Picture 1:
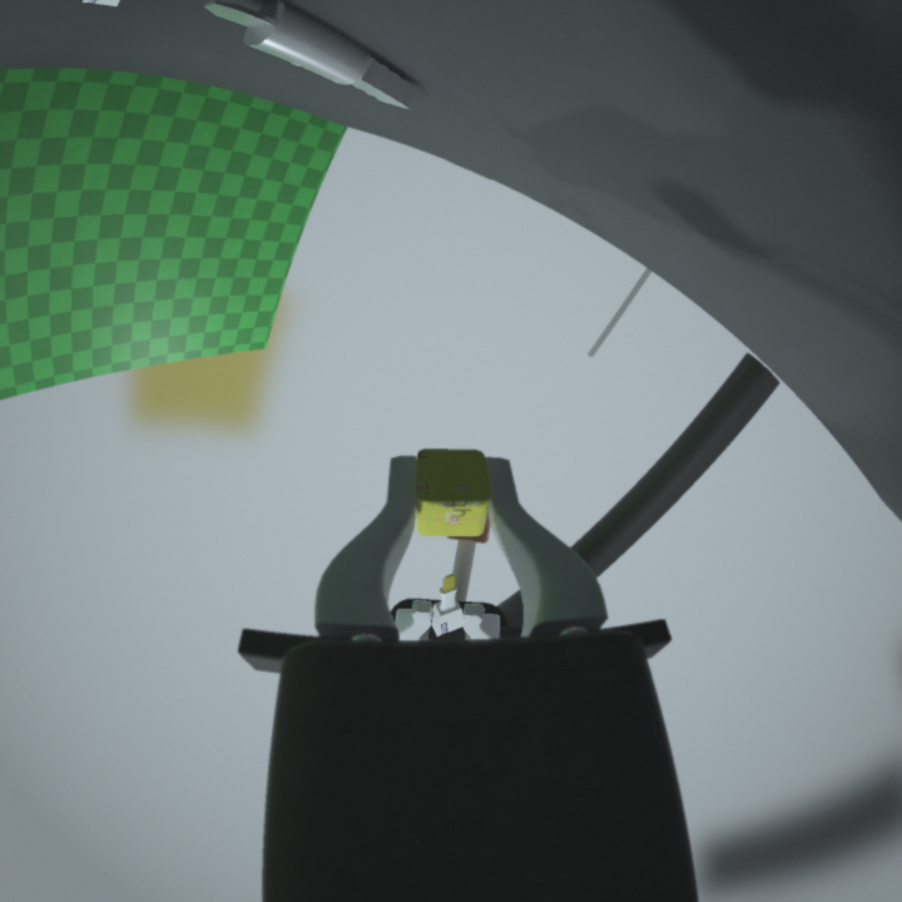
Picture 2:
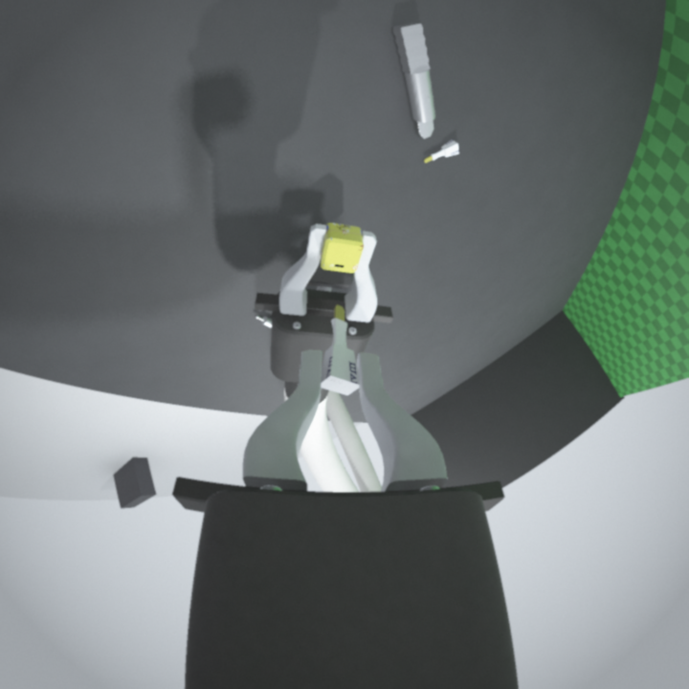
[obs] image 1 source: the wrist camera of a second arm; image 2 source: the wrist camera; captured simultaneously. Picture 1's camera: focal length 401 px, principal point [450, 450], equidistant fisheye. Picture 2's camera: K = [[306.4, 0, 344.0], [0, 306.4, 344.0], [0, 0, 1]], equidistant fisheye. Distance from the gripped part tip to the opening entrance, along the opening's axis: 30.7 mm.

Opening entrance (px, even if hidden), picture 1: [450, 526]
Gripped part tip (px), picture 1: [449, 575]
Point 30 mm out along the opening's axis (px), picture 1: [445, 579]
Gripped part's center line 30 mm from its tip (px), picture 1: [447, 613]
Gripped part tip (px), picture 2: [339, 306]
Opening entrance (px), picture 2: [339, 266]
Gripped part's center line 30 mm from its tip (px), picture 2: [339, 366]
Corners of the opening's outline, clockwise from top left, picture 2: [334, 263], [344, 265], [343, 268], [334, 266]
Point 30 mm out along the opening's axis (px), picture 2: [342, 308]
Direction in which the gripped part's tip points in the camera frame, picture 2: [-0.01, -0.81, 0.59]
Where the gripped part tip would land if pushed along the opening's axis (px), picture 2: [337, 262]
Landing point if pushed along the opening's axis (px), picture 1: [455, 521]
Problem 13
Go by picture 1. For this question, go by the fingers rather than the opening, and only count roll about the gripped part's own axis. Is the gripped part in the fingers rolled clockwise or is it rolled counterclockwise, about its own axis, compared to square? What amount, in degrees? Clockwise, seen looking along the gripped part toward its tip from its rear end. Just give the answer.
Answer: Clockwise, 27°
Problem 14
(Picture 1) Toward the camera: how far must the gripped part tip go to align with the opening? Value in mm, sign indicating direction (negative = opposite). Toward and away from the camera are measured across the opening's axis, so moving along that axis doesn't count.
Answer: +2.1
